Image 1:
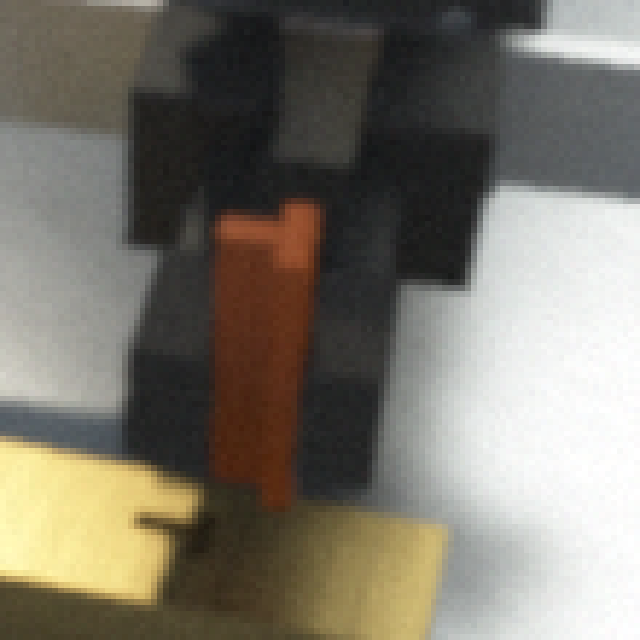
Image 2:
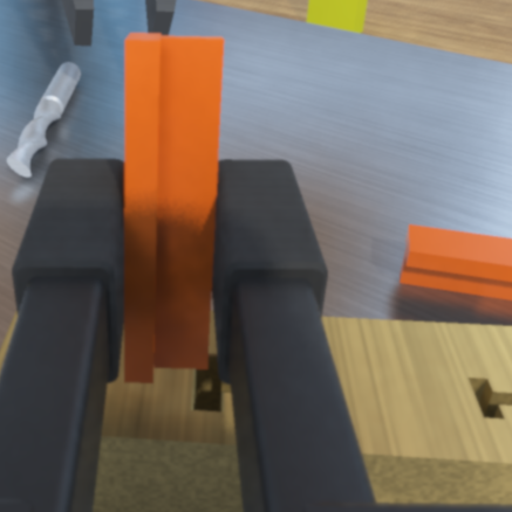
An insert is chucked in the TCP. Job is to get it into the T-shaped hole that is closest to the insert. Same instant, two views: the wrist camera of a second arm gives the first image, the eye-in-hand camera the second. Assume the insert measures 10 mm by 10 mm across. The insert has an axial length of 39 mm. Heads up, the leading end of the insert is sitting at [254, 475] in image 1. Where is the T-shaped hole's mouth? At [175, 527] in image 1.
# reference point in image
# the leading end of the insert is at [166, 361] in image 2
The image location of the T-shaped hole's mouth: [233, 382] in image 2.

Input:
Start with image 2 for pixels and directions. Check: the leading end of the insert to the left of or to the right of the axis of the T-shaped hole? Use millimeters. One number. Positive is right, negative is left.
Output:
-8.7
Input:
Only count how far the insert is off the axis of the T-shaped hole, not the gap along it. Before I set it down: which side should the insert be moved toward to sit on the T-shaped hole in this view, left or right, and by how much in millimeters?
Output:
Right, 8.7 millimeters
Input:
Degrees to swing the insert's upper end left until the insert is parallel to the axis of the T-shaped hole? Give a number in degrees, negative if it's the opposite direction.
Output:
0
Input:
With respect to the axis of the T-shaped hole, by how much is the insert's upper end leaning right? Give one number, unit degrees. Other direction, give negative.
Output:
0
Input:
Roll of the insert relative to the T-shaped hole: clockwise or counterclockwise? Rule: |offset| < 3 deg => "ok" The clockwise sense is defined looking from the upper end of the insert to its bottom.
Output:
counterclockwise
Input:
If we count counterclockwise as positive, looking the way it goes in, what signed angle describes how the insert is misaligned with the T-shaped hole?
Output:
4°
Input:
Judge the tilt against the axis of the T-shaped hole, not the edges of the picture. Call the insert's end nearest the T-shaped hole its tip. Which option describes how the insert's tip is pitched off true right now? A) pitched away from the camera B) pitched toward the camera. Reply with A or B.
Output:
B
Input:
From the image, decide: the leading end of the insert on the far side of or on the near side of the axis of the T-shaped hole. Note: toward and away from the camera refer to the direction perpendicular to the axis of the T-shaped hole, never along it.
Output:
near side
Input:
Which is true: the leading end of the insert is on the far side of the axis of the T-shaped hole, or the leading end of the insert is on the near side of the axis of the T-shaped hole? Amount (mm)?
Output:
near side, 4.1 mm
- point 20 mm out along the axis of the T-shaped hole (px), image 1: [185, 391]
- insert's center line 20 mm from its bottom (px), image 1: [260, 358]
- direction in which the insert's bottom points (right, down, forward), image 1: [-0.01, 0.61, 0.79]
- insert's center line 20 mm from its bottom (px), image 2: [170, 209]
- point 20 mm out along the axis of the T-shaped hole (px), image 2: [242, 260]
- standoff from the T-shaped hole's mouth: 7.0 mm
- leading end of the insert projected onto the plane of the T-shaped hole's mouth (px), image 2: [166, 401]
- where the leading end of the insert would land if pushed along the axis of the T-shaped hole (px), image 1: [250, 520]
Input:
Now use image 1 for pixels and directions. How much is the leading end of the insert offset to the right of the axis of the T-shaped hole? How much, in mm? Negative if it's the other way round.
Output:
9.2
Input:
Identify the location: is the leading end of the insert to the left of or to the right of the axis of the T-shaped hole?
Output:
right
